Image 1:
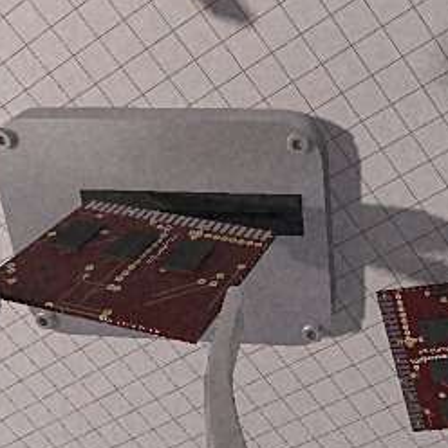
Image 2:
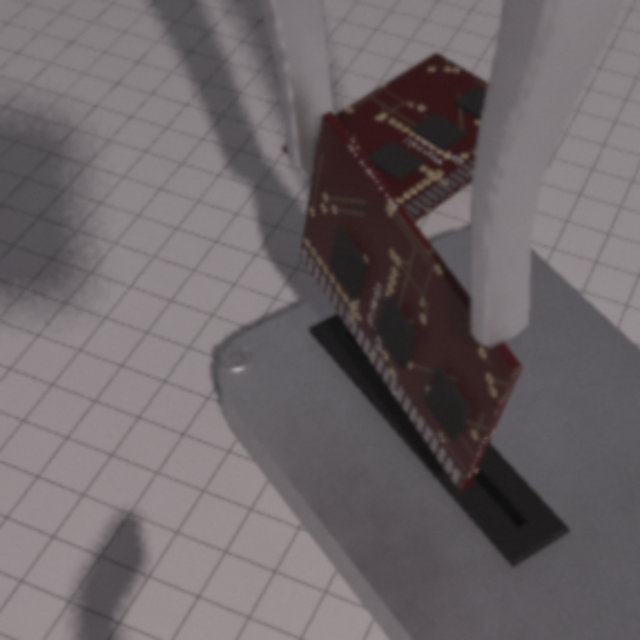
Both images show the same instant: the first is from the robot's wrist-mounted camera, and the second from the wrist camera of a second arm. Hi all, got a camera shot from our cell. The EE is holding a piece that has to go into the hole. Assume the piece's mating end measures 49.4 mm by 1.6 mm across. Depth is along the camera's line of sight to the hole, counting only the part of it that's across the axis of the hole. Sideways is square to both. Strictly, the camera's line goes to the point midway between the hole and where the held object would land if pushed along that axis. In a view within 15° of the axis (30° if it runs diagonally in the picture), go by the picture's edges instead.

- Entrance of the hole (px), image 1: (189,214)
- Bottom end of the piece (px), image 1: (179,217)
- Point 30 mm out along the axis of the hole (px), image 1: (142,283)
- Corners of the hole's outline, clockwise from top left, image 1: (99,208), (282,213), (282,220), (100,215)
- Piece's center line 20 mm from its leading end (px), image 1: (128,266)
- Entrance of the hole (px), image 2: (430,420)
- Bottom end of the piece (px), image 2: (379,367)
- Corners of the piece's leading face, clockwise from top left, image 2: (300,259), (308,256), (467,485), (458,490)
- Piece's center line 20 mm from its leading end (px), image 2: (399,296)
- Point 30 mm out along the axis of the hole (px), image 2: (441,300)
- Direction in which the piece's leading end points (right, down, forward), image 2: [-0.16, 0.58, 0.80]
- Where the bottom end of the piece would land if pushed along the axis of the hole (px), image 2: (377,426)
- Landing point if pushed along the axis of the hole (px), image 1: (201,186)
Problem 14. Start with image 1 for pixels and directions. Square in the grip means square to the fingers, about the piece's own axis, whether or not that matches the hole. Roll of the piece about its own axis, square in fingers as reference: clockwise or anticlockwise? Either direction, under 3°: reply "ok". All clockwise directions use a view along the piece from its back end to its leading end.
ok
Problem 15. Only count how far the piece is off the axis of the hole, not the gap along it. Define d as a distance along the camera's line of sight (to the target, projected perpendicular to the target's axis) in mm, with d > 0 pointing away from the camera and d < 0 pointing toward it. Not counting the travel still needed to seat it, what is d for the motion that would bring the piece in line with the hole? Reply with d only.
9.0
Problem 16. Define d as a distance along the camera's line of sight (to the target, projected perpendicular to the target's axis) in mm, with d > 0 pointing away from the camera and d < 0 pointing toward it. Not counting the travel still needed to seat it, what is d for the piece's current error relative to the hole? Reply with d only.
-9.0
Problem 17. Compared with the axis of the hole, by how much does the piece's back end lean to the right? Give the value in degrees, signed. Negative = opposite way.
-8
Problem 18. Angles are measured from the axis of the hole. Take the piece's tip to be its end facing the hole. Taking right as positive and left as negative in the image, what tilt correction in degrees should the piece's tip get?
-8°
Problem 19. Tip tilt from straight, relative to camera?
7° toward the camera.
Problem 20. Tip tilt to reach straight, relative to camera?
7° away from the camera.
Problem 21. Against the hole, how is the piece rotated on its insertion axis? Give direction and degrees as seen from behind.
Clockwise 2°
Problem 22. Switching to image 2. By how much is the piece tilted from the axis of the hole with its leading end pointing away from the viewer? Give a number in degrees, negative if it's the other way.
8
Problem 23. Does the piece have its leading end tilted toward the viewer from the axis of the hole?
No
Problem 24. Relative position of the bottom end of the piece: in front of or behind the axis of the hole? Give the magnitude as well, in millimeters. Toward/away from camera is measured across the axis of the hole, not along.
In front, 2.0 mm
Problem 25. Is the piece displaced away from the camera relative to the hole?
No
